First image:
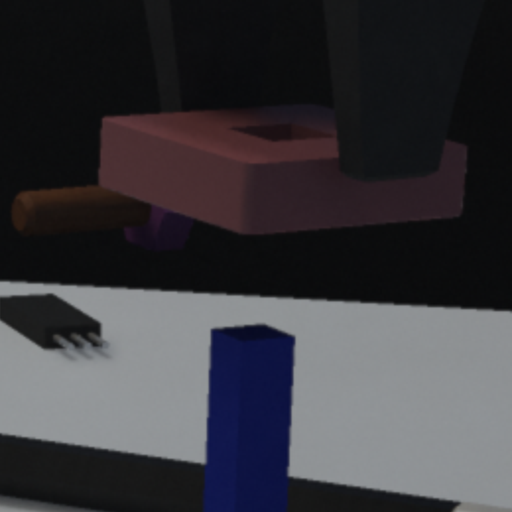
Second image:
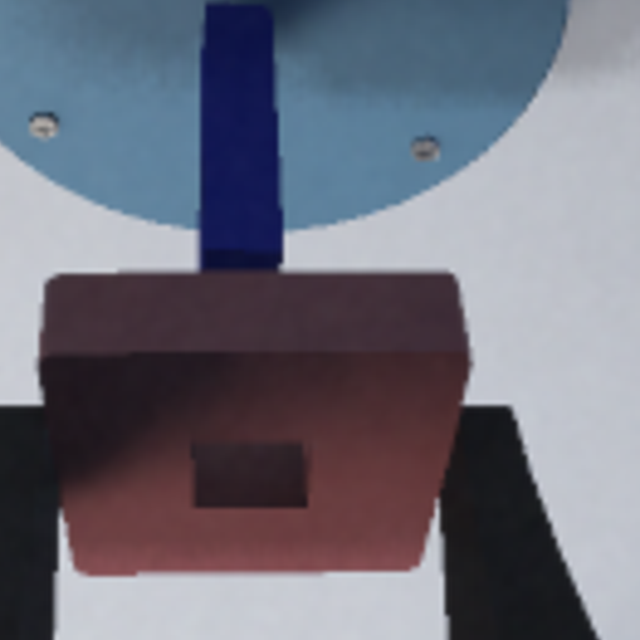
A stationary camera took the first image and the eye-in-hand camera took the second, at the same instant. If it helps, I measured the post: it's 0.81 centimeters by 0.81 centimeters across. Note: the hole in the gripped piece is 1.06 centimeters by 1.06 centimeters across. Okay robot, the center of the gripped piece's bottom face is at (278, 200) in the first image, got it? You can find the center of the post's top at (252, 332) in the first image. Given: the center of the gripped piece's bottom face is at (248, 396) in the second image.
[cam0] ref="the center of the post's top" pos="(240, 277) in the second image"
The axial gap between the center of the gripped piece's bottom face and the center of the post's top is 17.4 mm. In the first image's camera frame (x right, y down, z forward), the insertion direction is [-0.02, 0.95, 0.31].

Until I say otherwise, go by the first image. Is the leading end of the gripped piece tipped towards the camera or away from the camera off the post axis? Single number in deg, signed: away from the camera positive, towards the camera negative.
0

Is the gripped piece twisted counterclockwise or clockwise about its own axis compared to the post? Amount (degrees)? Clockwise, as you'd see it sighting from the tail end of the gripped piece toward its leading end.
counterclockwise, 5 deg

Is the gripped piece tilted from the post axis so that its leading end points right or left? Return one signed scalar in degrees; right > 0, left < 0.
-1
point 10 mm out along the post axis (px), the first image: (256, 257)
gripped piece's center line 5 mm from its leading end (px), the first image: (280, 162)
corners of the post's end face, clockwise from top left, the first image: (210, 328), (263, 323), (295, 336), (241, 341)
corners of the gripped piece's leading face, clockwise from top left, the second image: (42, 271), (461, 268), (410, 497), (78, 501)
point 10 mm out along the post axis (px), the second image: (241, 352)
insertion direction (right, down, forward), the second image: [0.00, -0.86, 0.51]
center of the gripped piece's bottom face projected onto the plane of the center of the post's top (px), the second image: (246, 259)
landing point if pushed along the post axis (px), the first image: (272, 331)

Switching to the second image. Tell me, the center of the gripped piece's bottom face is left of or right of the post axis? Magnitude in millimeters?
right, 0.6 mm

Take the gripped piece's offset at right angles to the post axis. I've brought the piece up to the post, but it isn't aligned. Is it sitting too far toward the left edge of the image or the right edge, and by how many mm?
The right edge, 0.6 mm
